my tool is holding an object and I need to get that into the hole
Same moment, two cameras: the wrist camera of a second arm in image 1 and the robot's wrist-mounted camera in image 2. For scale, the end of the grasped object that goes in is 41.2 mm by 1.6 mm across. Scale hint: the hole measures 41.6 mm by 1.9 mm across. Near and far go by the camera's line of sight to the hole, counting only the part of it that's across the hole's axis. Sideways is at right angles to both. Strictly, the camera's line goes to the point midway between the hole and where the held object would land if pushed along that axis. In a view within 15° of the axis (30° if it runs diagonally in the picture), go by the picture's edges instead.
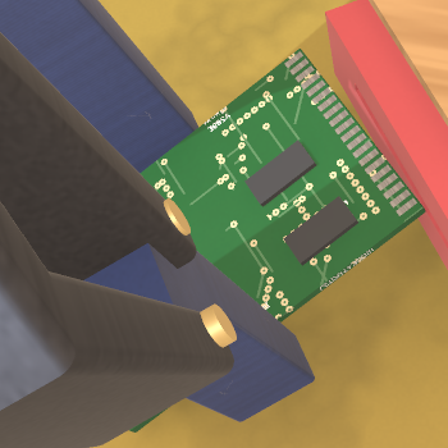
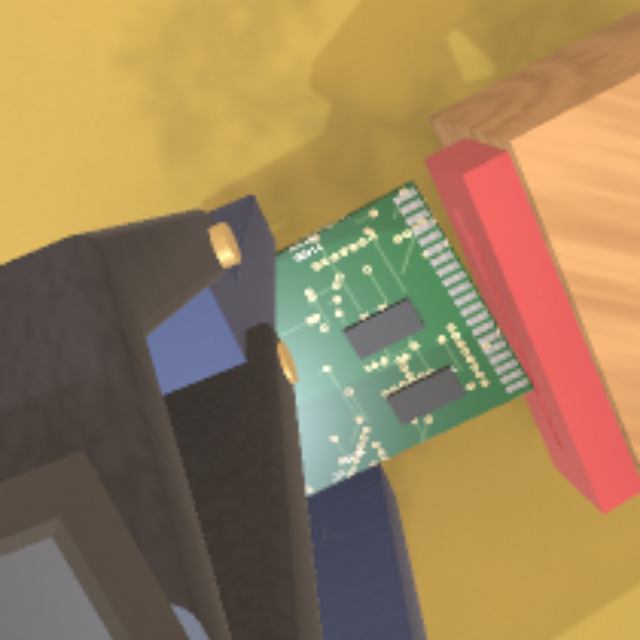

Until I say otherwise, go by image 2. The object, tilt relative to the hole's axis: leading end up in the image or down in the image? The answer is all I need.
Down

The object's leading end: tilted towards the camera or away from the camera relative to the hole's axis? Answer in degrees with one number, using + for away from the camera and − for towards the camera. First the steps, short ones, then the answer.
If it were straight, the object would be seen about 75° from end-on
It's seen about 94° from end-on
Its tail end leans 94 - 75 = 19° away from the camera, so its leading end points towards the camera
Final answer: -19

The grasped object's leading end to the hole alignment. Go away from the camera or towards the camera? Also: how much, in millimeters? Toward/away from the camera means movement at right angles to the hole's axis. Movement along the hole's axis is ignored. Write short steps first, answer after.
Image 2: leading end at [475, 287], hole at [516, 341]
Image 1: leading end at [360, 125], hole at [404, 171]
Let g be the gap along the axis, d the offset away from image 2's camera, and s the offset downward in image 2
s ≈ -10.3 mm
In image 2 it looks 1.0 mm out along the axis: 0.96 g + 0.26 d + 0.01 s = 1.0
In image 1 it looks -10.0 mm across the axis (down is positive): 0.91 d + 0.42 s = -10.0
Solving: g = 2.8 mm, d = -6.2 mm
Final answer: Away, 6.2 mm
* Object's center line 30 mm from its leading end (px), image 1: [223, 231]
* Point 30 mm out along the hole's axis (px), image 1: [236, 239]
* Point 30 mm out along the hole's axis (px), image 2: [354, 432]
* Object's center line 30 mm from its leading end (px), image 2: [311, 369]
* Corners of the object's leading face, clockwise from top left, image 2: [413, 180], [531, 382], [534, 388], [414, 184]
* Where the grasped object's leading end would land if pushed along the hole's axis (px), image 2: [490, 278]
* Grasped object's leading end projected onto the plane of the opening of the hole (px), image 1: [375, 120]
